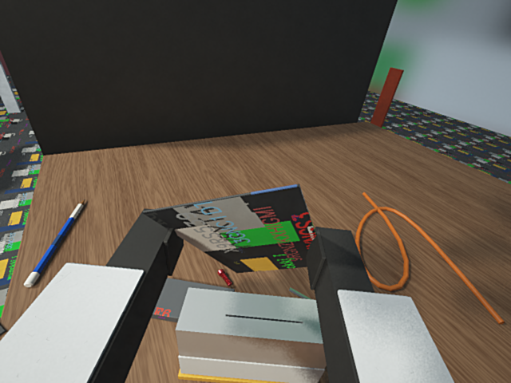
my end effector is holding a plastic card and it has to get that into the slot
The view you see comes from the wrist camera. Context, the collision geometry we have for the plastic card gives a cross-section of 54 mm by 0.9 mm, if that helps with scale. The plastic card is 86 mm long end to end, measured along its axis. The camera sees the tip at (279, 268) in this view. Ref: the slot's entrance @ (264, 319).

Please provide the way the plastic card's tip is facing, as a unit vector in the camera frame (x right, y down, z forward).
[0.30, 0.51, 0.80]

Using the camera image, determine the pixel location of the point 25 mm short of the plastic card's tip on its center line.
(267, 256)

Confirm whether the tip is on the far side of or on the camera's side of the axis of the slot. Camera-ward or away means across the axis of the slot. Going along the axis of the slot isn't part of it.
Far side

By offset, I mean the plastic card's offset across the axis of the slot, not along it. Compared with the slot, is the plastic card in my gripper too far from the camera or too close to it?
It's too far from the camera.

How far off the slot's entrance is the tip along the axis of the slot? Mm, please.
51.7 mm

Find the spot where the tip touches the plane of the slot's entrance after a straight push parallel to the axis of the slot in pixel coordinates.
(268, 316)

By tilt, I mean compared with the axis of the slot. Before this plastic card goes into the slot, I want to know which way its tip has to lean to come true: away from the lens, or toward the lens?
Toward the lens

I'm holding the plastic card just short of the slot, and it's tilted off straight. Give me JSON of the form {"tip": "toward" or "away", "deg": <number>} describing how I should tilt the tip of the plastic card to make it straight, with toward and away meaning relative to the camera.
{"tip": "toward", "deg": 29}

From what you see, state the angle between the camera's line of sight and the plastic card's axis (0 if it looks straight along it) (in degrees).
20

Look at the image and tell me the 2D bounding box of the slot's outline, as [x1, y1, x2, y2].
[226, 314, 301, 323]
